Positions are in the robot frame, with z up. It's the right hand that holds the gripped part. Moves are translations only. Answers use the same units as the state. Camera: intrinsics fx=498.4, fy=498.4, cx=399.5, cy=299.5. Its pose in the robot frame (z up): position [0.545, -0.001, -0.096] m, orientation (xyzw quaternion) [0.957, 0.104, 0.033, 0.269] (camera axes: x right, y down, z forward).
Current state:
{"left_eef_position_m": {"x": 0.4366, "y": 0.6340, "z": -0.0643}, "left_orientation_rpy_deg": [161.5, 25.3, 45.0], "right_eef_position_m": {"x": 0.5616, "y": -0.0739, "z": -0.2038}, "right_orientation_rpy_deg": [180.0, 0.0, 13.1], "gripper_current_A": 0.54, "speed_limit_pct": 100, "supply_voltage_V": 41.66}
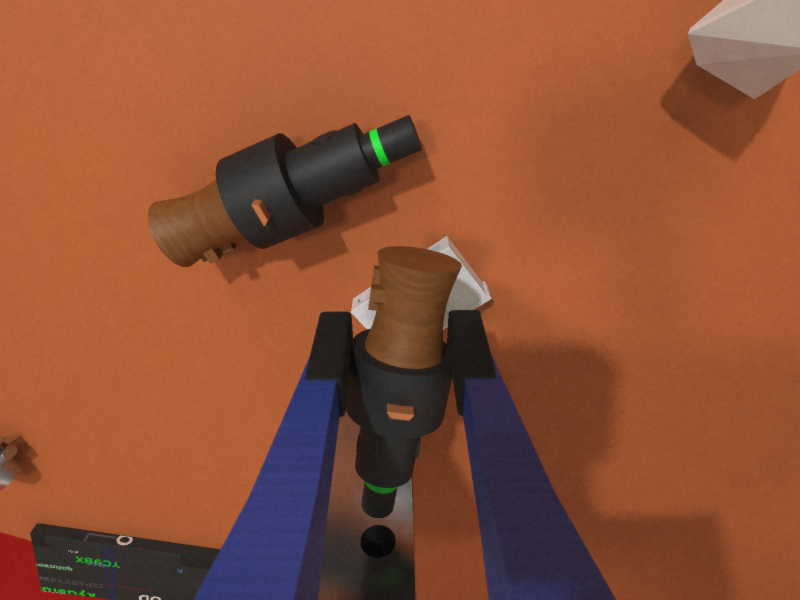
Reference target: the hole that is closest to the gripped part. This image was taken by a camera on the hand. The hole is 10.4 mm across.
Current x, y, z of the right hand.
{"x": 0.5616, "y": -0.0739, "z": -0.2038}
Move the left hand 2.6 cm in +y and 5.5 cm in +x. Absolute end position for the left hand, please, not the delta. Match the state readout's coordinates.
{"x": 0.4916, "y": 0.6600, "z": -0.0643}
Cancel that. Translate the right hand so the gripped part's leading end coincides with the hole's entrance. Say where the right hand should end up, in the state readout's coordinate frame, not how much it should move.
{"x": 0.5640, "y": -0.0845, "z": -0.2001}
